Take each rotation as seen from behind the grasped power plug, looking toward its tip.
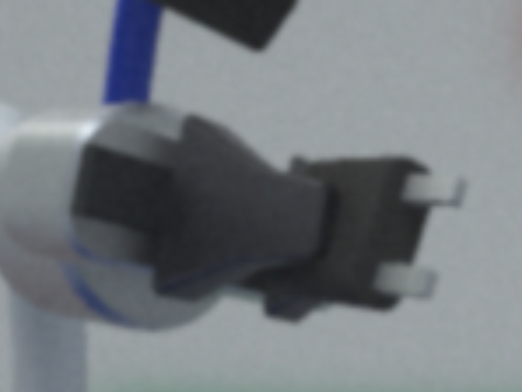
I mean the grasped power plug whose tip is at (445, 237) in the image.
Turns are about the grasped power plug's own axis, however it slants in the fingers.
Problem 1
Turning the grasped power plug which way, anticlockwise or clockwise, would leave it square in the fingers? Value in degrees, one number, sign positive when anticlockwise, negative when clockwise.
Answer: -8
